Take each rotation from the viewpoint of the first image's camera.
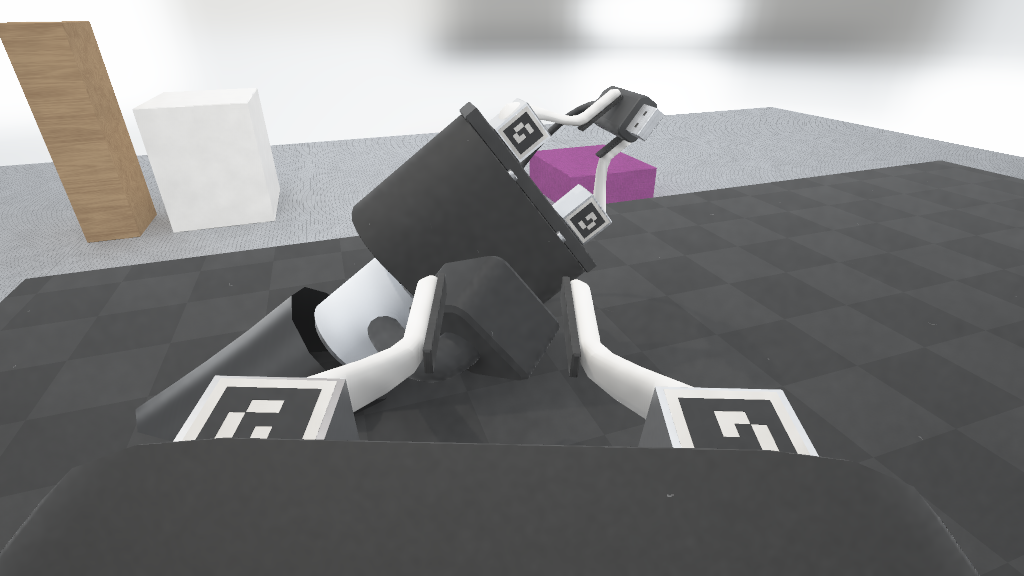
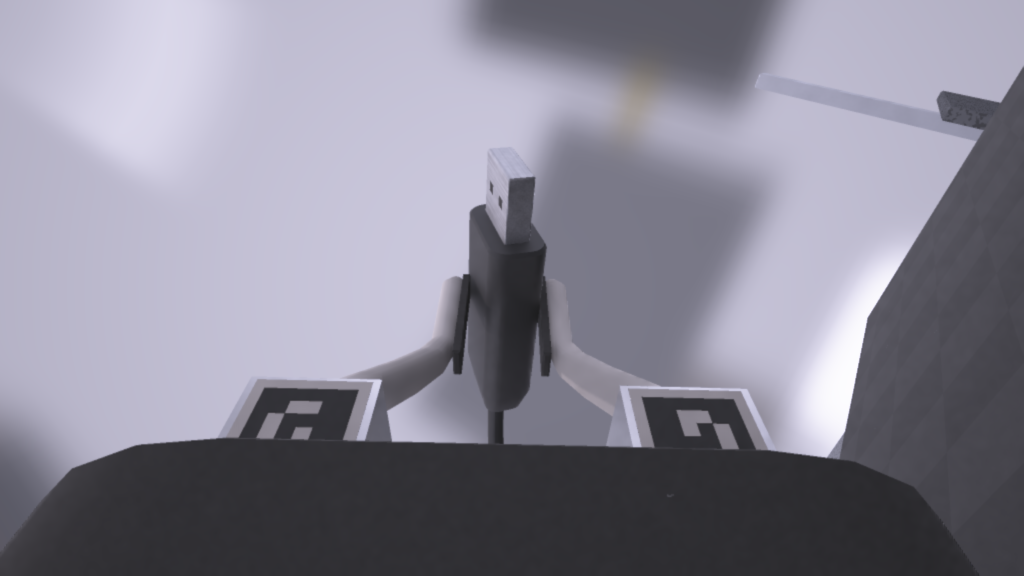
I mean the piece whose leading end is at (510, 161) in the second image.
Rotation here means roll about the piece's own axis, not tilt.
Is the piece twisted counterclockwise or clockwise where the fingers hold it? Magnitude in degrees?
18° counterclockwise
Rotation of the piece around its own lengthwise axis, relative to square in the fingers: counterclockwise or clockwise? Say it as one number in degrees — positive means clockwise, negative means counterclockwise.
-18
